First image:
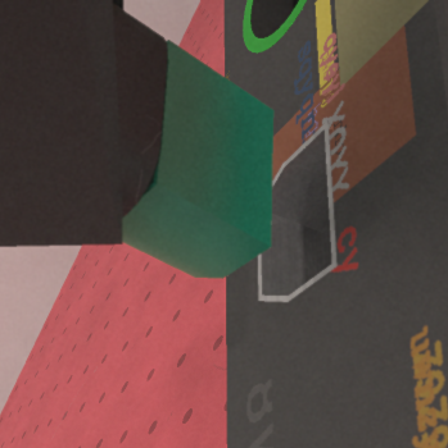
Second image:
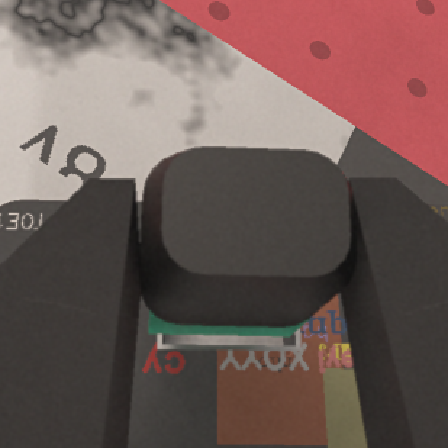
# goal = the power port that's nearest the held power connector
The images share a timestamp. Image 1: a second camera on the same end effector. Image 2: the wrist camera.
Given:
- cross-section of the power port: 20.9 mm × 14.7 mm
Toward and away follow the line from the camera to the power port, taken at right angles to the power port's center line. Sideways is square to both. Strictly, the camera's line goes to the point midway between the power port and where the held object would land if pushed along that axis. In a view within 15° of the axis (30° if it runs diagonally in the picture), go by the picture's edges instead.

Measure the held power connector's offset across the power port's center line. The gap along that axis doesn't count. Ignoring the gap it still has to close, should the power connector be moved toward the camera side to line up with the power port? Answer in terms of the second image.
No
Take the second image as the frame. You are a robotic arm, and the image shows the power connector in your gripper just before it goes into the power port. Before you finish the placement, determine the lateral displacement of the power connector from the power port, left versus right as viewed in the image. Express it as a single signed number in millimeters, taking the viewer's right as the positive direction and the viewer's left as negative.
-1.7 mm
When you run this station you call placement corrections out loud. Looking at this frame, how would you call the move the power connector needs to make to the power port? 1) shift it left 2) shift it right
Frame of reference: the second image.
2
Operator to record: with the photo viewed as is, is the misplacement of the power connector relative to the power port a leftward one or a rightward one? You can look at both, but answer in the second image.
Leftward
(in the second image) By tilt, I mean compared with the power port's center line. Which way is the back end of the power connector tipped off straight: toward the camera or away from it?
The back end is tipped toward the camera.
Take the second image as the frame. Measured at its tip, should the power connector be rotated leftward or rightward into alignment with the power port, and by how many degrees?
Rightward, 4°
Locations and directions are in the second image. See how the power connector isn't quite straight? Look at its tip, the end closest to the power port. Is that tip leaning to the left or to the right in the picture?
Left
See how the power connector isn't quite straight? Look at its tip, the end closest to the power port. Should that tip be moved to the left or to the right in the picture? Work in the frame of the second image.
Right
